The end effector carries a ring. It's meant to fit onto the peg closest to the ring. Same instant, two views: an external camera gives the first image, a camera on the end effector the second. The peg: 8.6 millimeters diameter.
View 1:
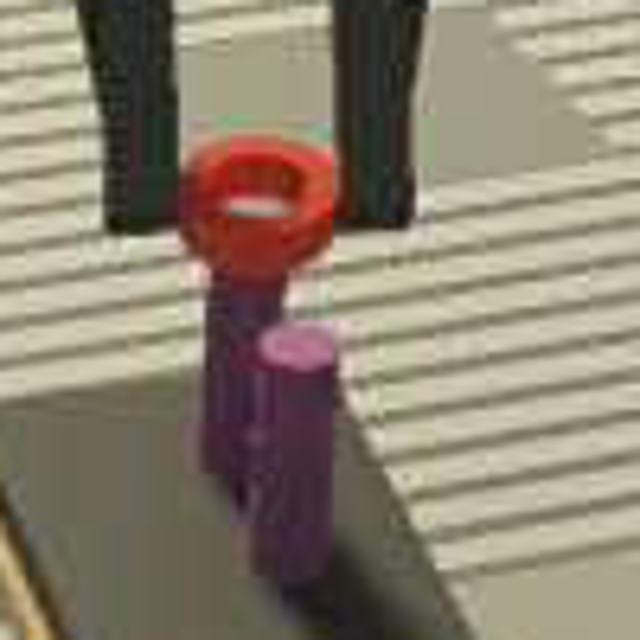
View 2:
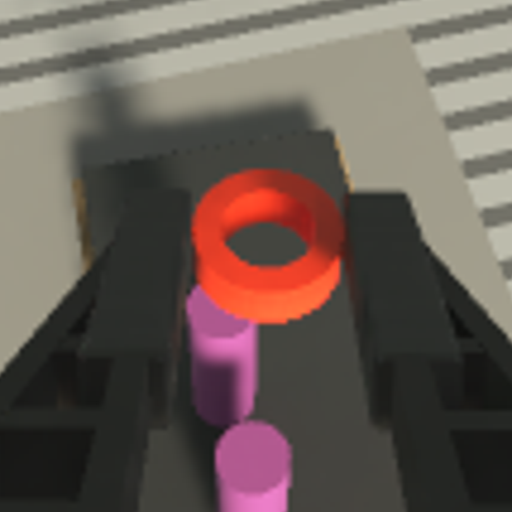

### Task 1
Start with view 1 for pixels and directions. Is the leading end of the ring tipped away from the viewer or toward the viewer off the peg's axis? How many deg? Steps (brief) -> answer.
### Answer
Leading end at (256, 228)
10 mm back along its center line: (259, 152)
If it were straight, that would be at (260, 146)
The difference has a component of 5.1 px toward the viewer
At about 5.11 px/mm, that's 5.1 / 5.11 = 1.0 mm
Its back end leans asin(1.0 / 10) = 6° that way, so its leading end points away from the viewer
So: Away, 6 degrees
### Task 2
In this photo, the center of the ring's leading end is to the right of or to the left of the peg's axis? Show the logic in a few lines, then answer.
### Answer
Leading end at (256, 228), peg at (300, 344)
Gap along the axis ≈ 13.6 mm
Pushed straight on, it lands at (249, 339)
Its miss has a component of 51.0 px to the left
Scale that way ≈ 9.63 px/mm
Offset = 51.0 / 9.63 = 5.3 mm
So: Left
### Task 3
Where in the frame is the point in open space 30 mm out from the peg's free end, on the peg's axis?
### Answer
(315, 98)
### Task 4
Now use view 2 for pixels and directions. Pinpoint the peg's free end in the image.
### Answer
(221, 306)
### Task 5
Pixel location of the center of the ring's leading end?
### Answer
(266, 259)
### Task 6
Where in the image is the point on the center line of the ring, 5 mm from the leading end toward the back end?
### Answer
(268, 233)
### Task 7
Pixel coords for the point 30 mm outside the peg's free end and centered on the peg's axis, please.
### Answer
(218, 170)
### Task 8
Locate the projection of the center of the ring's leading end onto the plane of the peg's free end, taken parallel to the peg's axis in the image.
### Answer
(264, 315)
